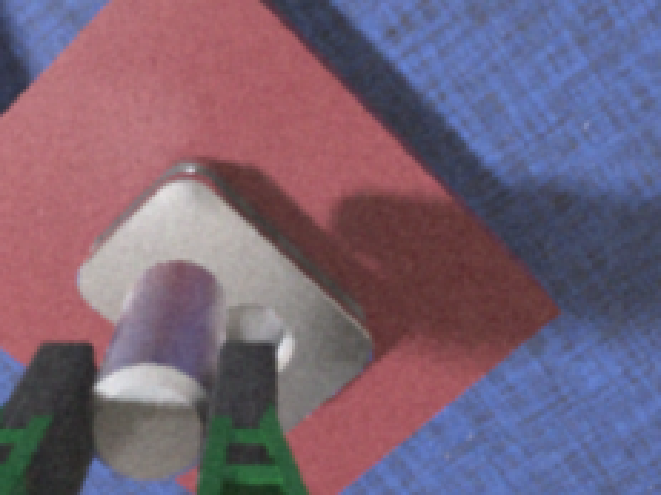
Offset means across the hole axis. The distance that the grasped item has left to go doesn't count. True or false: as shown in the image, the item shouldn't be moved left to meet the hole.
True

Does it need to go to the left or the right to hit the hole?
right

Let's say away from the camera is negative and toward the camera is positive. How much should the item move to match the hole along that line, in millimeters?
-31.9 mm

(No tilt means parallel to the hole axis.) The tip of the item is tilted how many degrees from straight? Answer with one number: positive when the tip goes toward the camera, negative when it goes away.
-3°

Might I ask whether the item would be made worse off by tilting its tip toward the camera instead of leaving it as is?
No
